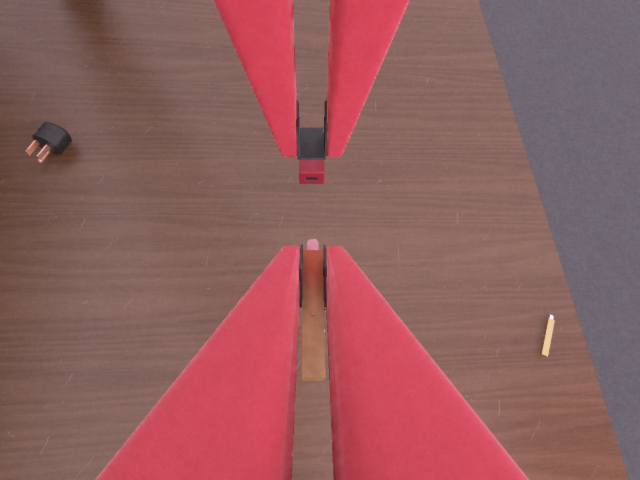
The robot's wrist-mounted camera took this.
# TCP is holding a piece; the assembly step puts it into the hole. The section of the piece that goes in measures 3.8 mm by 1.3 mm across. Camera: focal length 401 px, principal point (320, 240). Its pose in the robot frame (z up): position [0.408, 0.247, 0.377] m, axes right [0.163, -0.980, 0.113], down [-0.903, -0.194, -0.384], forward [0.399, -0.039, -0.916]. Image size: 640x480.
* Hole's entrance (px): (311, 178)
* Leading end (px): (312, 239)
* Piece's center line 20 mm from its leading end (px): (313, 295)
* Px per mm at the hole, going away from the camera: 1.8
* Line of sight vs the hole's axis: 49°
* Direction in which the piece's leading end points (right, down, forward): [-0.02, -0.84, 0.54]
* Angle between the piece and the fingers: 32°
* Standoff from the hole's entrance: 25 mm
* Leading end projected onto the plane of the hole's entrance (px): (312, 181)
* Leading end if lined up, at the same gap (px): (311, 237)
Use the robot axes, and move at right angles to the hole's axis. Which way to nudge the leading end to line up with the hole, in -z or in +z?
+z
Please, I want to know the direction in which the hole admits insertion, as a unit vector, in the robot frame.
[0.97, 0.15, -0.17]
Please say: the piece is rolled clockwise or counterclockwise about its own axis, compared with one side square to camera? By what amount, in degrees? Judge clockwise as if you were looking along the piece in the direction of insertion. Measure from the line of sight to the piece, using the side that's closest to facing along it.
Hard to tell from this view: somewhere between 20° clockwise and 14° counterclockwise. I'd look again from closer, or from another side.
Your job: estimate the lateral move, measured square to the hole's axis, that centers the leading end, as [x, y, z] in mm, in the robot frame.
[0.2, 0.5, 1.7]
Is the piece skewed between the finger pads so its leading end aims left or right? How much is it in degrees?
0°
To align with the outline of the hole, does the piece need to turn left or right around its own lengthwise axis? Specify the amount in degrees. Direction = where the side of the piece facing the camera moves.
Hard to tell from this view: somewhere between 23° left and 10° right. A closer look or another angle would help.
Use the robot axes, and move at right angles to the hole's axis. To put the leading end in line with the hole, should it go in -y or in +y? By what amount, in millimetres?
1 mm +y
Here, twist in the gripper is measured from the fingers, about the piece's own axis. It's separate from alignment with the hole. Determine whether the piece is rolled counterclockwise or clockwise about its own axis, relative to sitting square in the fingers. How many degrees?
Can't tell exactly from this view: somewhere between 15° clockwise and 18° counterclockwise. A closer look or another angle would help.
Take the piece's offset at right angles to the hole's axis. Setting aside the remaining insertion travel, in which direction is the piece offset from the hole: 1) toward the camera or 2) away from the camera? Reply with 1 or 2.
2
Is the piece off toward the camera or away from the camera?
away from the camera
